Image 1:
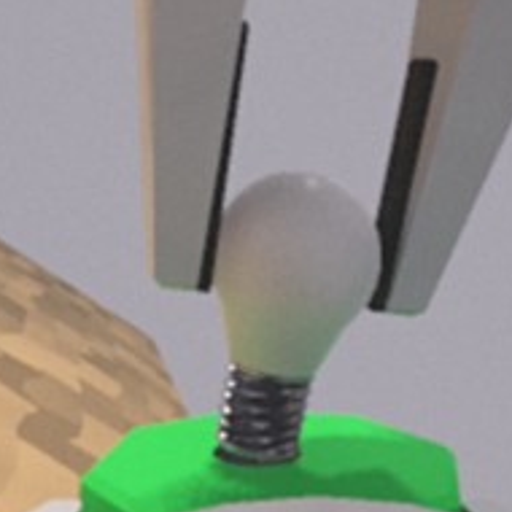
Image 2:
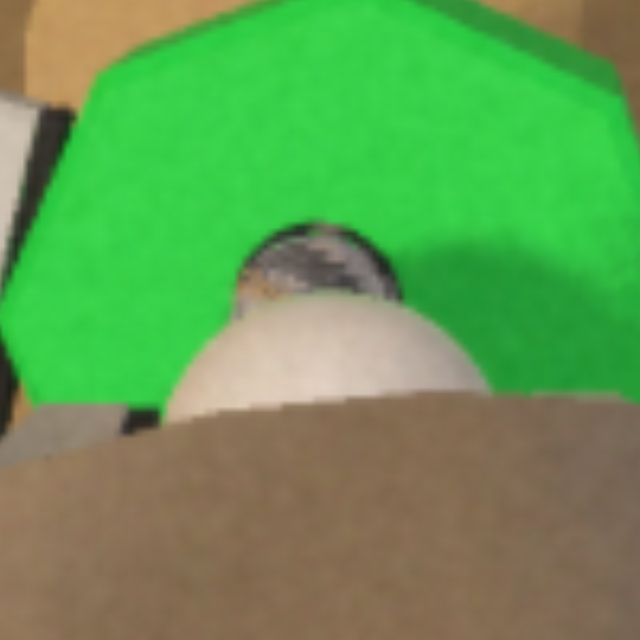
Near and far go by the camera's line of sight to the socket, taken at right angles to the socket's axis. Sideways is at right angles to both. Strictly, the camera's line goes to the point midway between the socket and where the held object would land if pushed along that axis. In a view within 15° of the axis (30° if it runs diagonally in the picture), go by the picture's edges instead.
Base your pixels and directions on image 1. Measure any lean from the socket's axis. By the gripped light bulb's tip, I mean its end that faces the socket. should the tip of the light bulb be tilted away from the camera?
no
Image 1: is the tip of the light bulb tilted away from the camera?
yes
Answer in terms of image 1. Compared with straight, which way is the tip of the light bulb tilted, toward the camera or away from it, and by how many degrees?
Away from the camera, 5°
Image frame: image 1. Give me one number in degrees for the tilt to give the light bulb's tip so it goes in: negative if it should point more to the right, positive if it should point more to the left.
-11°
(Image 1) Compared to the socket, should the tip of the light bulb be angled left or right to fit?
Right.
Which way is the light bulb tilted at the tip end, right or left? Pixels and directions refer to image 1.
Left
